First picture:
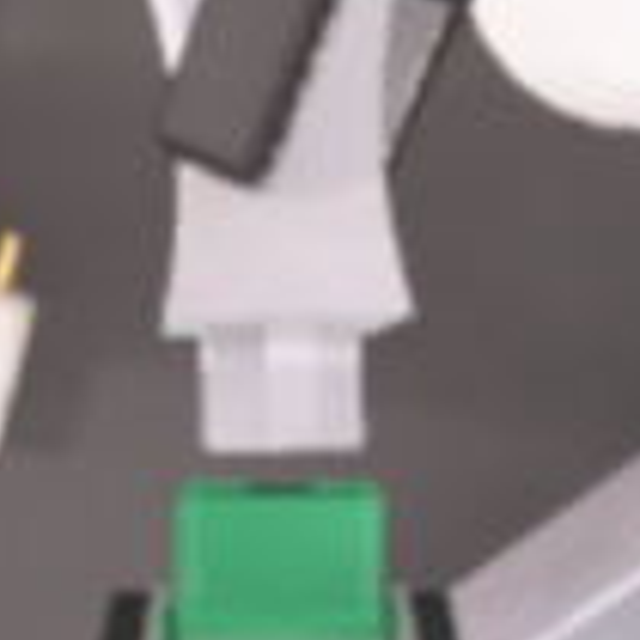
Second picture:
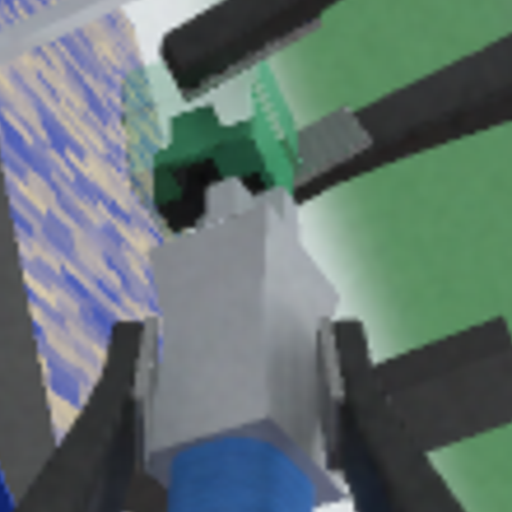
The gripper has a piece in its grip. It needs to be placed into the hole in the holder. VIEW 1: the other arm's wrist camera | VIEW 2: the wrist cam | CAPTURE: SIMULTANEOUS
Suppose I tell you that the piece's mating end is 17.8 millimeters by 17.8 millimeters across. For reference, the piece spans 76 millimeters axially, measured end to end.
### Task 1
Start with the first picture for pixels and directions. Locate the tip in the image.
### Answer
(282, 450)

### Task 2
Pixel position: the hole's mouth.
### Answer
(280, 488)

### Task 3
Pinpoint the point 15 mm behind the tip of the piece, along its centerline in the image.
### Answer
(279, 319)

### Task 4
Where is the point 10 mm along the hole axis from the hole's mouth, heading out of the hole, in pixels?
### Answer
(280, 405)

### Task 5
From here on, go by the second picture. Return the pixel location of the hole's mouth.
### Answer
(213, 203)

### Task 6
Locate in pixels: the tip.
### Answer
(246, 211)

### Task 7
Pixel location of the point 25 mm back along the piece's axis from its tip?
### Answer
(245, 322)

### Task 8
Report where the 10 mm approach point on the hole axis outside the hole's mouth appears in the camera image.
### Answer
(214, 243)

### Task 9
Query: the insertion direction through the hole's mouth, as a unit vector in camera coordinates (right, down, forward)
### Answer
[-0.02, -0.81, 0.58]

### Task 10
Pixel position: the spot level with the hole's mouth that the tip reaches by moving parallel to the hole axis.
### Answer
(245, 191)

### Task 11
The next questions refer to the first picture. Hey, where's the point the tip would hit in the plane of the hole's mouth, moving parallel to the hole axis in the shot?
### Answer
(282, 492)

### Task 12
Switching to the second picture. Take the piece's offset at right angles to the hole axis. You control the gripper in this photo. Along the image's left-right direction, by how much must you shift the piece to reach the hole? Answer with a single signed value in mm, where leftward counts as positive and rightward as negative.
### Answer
+5.9 mm

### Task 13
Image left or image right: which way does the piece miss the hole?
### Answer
Image right

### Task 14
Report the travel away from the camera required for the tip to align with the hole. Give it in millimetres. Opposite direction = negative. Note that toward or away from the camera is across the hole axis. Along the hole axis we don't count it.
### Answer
2.6

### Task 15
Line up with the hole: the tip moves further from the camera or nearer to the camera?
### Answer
Further

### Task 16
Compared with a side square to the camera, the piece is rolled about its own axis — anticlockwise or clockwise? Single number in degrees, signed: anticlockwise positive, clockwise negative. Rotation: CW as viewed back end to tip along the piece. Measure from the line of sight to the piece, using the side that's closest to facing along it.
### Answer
30

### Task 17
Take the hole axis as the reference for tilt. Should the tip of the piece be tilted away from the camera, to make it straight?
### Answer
Yes

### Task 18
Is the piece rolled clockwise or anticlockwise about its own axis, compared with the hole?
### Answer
Anticlockwise

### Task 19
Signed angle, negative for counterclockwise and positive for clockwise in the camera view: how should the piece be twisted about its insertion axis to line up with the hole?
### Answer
8°

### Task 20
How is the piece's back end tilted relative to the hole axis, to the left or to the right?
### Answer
Left

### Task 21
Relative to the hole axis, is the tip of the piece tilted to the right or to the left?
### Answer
Right

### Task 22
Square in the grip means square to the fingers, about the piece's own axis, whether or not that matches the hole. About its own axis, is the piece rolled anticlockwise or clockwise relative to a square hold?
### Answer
Anticlockwise
